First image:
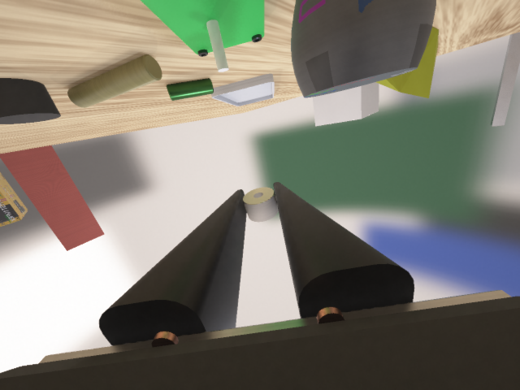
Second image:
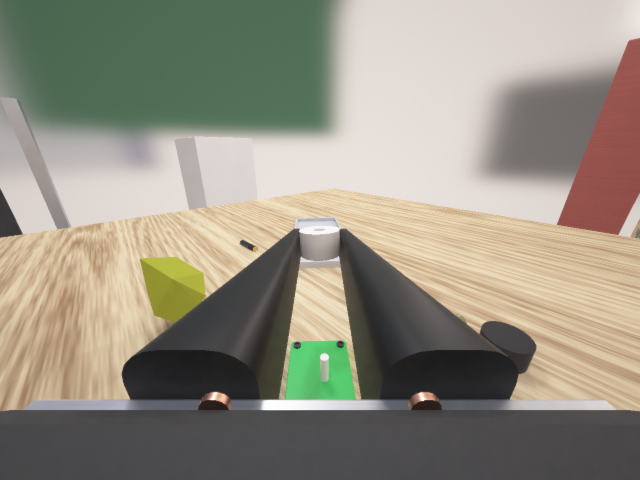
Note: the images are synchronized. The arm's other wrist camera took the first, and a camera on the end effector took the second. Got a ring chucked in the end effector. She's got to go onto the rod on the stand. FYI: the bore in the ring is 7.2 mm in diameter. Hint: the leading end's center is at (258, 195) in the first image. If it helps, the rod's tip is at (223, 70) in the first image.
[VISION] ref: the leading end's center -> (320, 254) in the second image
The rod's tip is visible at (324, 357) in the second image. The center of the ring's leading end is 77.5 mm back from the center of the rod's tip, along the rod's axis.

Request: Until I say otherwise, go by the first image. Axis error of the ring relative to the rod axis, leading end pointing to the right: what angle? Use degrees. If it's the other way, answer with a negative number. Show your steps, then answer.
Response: Leading end at (258, 195)
10 mm back along its center line: (261, 206)
If it were straight, that would be at (261, 207)
The difference has a component of 0.7 px to the right
At about 1.36 px/mm, that's 0.7 / 1.36 = 0.5 mm
Its tail end leans asin(0.5 / 10) = 3° that way, so its leading end points to the left
Final answer: -3
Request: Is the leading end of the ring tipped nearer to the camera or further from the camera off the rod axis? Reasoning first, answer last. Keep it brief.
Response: Leading end at (258, 195)
10 mm back along its center line: (261, 206)
If it were straight, that would be at (261, 207)
The difference has a component of 0.7 px further from the camera
At about 0.57 px/mm, that's 0.7 / 0.57 = 1.2 mm
Its tail end leans asin(1.2 / 10) = 7° that way, so its leading end points nearer to the camera
Final answer: nearer
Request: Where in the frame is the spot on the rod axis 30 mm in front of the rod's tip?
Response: (237, 126)
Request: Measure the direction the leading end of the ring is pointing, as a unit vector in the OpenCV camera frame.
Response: [-0.24, -0.85, -0.47]
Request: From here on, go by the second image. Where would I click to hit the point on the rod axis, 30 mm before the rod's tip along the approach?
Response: (324, 322)
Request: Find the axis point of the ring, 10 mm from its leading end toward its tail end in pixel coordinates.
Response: (319, 238)
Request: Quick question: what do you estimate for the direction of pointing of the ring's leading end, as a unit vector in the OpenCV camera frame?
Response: [0.04, 0.97, 0.25]
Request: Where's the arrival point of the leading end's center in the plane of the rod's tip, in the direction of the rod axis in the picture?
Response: (320, 352)
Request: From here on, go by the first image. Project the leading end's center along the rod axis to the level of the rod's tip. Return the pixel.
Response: (229, 70)
